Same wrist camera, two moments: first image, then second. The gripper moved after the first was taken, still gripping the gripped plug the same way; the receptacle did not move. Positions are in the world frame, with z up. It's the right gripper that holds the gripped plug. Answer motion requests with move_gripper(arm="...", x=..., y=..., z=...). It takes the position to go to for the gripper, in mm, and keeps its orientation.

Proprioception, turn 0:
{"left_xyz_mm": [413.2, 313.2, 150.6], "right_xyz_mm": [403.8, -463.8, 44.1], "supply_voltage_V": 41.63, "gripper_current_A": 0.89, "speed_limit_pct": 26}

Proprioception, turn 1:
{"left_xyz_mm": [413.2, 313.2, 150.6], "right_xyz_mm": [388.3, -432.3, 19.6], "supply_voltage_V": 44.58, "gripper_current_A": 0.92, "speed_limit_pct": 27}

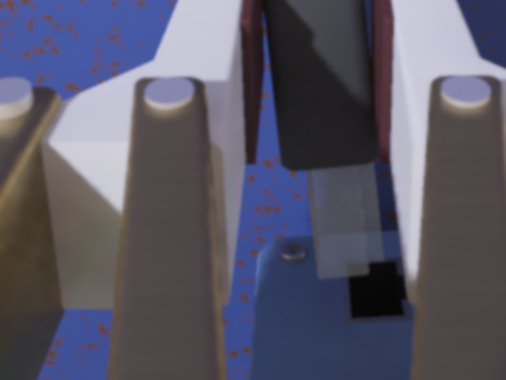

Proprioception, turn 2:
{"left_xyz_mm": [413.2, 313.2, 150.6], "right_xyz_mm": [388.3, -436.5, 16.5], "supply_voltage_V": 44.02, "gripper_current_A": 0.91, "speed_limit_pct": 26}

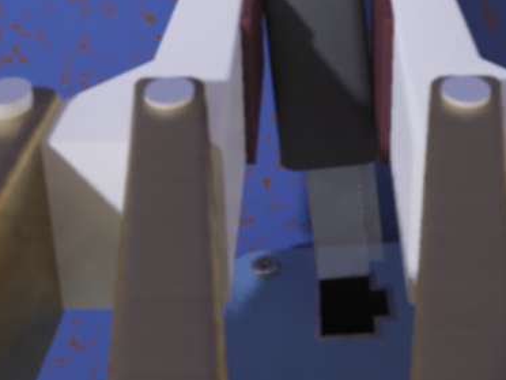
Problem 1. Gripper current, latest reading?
0.91 A
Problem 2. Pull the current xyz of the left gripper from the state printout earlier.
[413.2, 313.2, 150.6]
